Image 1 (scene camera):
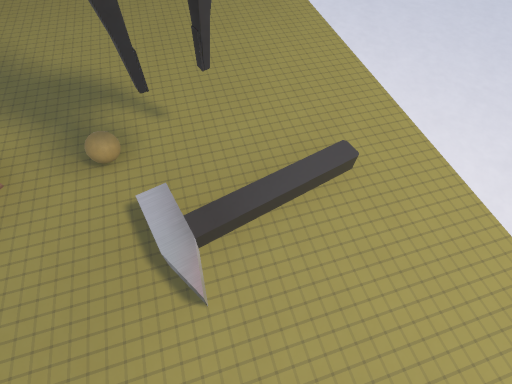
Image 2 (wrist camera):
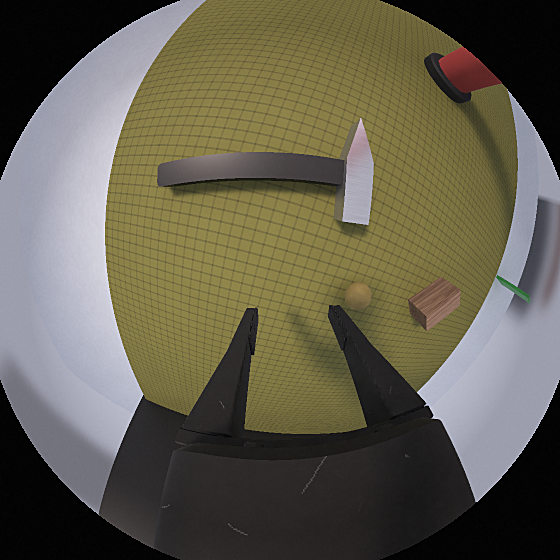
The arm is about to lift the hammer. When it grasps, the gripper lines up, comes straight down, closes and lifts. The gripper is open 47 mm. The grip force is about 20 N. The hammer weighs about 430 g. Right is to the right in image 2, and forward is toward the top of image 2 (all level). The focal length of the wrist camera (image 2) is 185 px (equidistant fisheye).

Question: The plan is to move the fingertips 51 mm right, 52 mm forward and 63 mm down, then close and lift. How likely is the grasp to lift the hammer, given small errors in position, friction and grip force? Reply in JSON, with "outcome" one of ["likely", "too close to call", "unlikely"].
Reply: {"outcome": "too close to call"}
